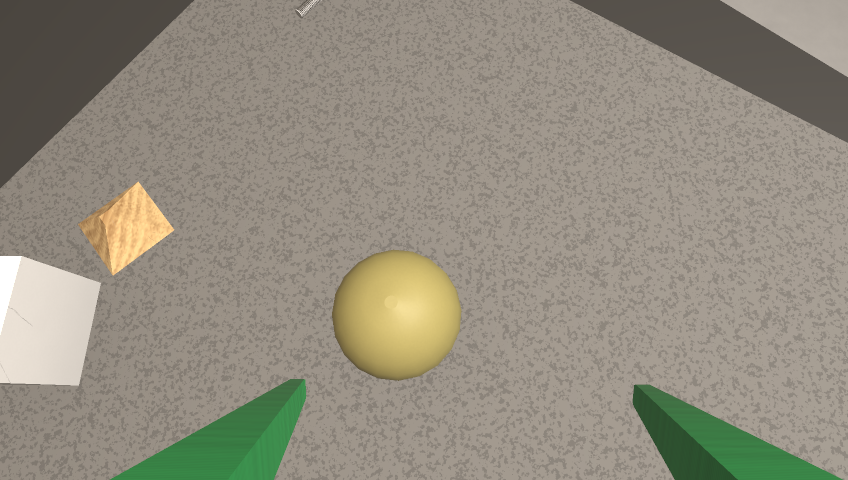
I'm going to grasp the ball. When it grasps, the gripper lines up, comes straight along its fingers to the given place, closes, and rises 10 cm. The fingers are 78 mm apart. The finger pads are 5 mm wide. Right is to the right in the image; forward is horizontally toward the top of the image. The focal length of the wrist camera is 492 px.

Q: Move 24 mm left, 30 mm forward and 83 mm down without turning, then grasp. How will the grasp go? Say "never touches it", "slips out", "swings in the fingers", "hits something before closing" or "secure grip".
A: secure grip
